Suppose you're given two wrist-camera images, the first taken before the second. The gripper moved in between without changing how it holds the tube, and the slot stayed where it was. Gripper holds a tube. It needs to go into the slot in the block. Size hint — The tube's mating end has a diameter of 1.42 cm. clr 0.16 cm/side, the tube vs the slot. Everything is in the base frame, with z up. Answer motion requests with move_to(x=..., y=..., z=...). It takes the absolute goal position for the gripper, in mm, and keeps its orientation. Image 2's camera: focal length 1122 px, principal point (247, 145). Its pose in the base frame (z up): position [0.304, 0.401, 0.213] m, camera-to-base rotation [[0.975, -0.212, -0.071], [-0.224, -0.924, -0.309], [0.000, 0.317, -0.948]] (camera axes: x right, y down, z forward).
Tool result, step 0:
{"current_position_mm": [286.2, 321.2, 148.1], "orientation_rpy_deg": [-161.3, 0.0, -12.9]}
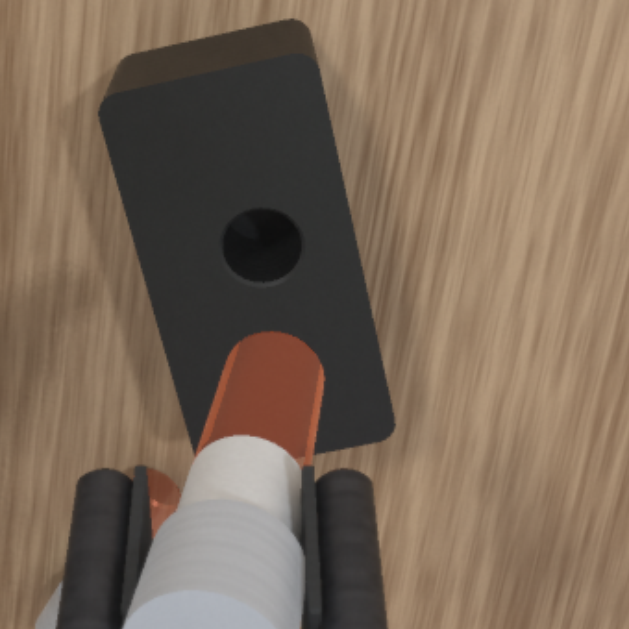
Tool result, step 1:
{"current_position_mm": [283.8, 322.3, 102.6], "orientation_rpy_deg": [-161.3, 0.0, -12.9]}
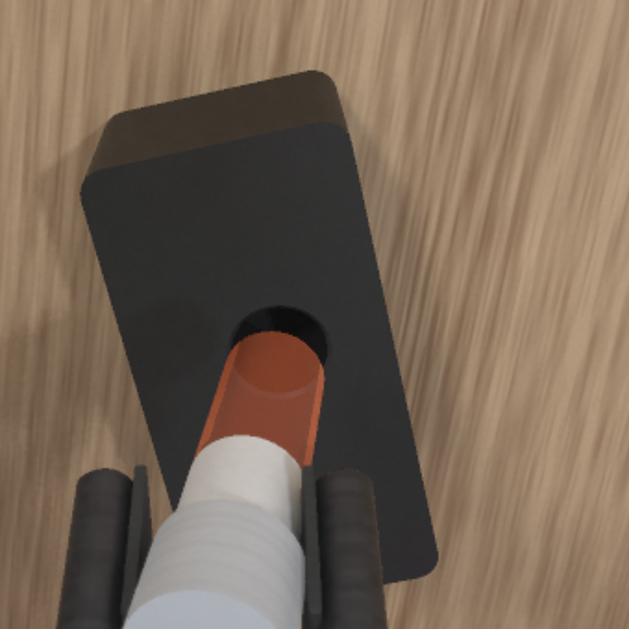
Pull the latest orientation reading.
[-161.3, 0.0, -12.9]

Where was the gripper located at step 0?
[286.2, 321.2, 148.1]

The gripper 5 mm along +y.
move_to(x=283.8, y=327.3, z=102.6)
